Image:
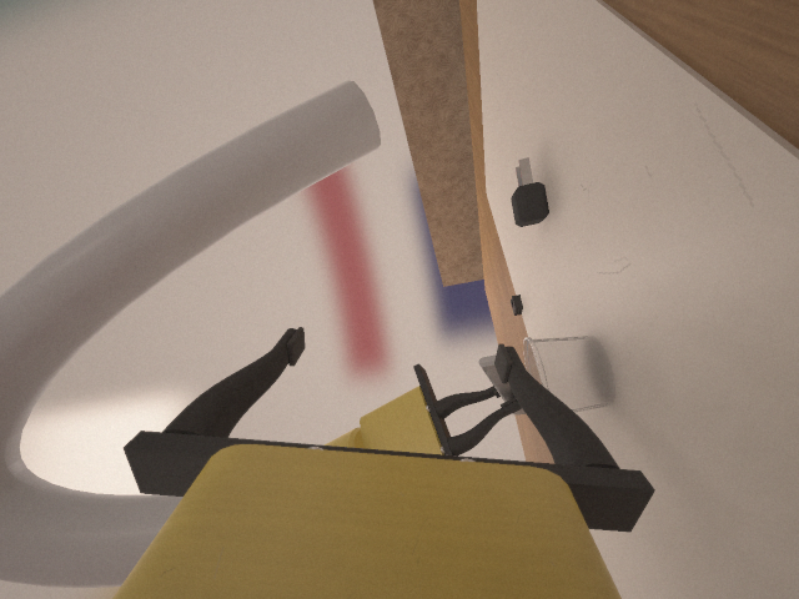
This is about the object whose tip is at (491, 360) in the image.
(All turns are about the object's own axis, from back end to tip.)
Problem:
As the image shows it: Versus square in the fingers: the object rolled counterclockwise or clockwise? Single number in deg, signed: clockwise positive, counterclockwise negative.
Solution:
18.4
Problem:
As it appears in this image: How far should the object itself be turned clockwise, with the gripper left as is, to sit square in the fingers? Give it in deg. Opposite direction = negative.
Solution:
-18.4
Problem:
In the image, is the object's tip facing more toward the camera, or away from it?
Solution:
Toward
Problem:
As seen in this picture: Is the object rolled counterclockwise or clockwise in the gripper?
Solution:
Clockwise
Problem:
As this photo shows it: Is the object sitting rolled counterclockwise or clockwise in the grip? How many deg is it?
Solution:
Clockwise, 18.4°
